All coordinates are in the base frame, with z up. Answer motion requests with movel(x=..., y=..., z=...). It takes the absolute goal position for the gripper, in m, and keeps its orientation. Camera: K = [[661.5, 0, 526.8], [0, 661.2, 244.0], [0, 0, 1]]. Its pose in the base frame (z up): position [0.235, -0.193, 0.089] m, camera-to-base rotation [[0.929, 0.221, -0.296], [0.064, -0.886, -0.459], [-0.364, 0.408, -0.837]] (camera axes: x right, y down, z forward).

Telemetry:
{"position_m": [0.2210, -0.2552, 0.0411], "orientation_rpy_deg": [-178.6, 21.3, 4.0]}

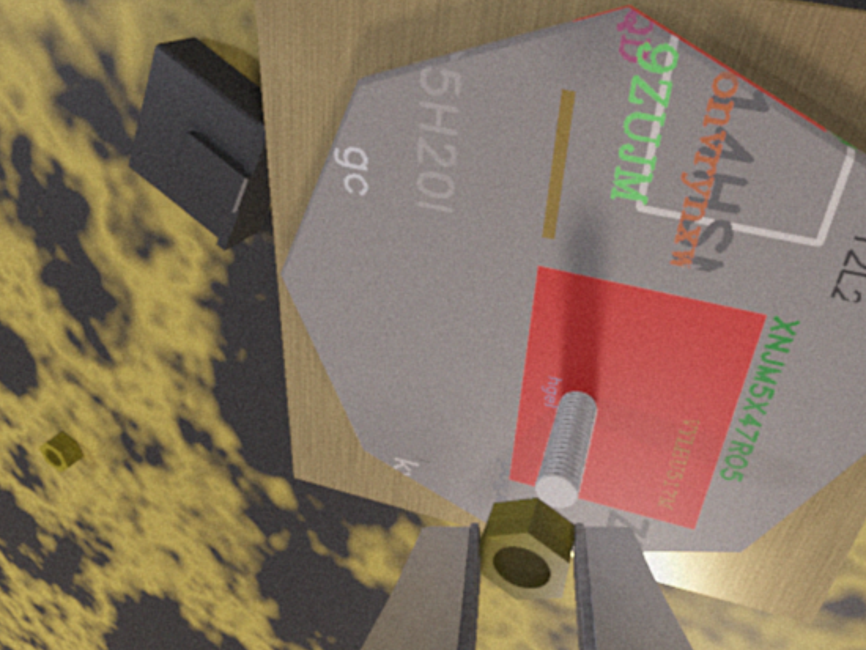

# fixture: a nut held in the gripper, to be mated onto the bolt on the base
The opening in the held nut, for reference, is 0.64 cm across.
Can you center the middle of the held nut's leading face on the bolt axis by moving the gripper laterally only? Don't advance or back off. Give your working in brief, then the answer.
Now at [0.2210, -0.2552, 0.0411]
Move by [0.0009, -0.0061, -0.0002]
x: 0.2210 + 0.0009 = 0.2219
y: -0.2552 - 0.0061 = -0.2613
z: 0.0411 - 0.0002 = 0.0409
Final answer: movel(x=0.2219, y=-0.2613, z=0.0409)
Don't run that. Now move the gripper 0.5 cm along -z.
movel(x=0.2210, y=-0.2552, z=0.0361)
